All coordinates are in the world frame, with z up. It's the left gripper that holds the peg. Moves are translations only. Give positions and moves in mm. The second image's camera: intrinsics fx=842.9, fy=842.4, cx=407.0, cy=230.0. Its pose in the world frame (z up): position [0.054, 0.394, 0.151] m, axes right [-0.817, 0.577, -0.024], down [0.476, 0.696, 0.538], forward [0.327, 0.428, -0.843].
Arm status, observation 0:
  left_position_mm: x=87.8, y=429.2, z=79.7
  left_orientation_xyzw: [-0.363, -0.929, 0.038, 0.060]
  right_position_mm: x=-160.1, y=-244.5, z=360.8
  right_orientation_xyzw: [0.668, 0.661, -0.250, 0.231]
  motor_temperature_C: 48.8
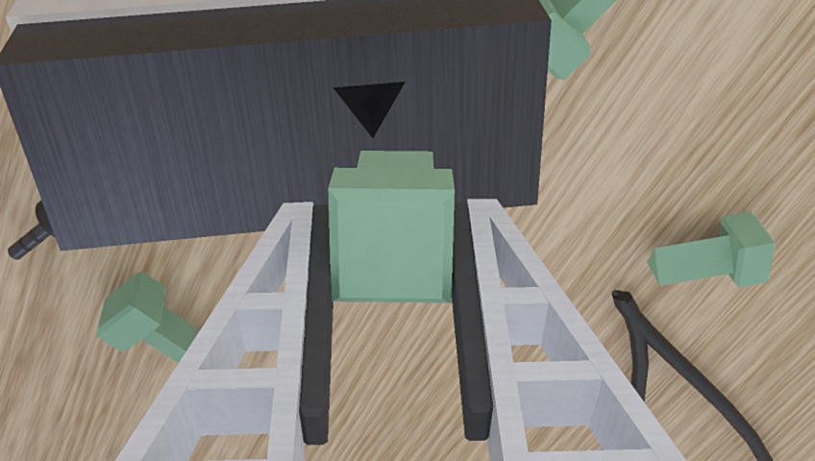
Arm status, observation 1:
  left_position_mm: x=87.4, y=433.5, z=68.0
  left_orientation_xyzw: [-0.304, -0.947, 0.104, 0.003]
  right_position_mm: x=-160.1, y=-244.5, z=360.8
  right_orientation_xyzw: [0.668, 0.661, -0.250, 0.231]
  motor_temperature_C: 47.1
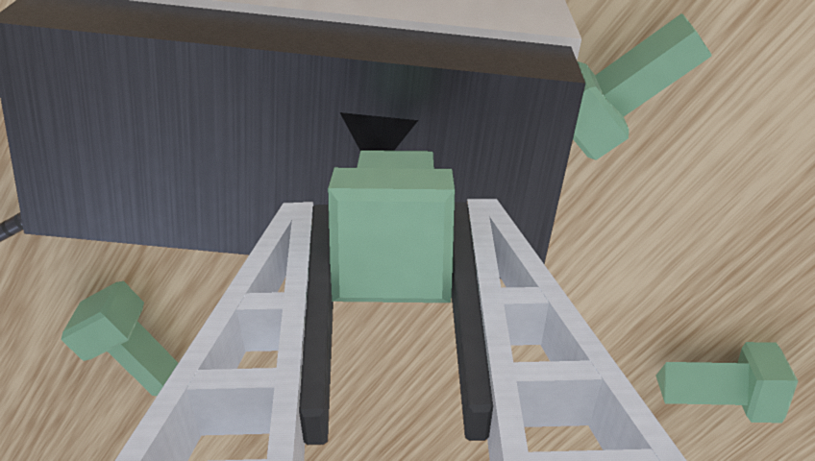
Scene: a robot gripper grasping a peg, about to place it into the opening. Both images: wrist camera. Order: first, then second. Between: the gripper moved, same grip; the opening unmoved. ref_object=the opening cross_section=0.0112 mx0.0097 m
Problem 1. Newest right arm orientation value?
[0.668, 0.661, -0.250, 0.231]

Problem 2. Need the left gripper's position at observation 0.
x=87.8, y=429.2, z=79.7

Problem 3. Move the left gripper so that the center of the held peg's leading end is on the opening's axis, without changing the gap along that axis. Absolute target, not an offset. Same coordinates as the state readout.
x=89.7, y=431.5, z=68.0

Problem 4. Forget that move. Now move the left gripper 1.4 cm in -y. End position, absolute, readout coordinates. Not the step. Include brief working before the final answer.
Now at x=87.4, y=433.5, z=68.0
Move by x=0.0, y=-14.0, z=0.0
x: 87.4 + 0.0 = 87.4
y: 433.5 - 14.0 = 419.5
z: 68.0 + 0.0 = 68.0
Answer: x=87.4, y=419.5, z=68.0
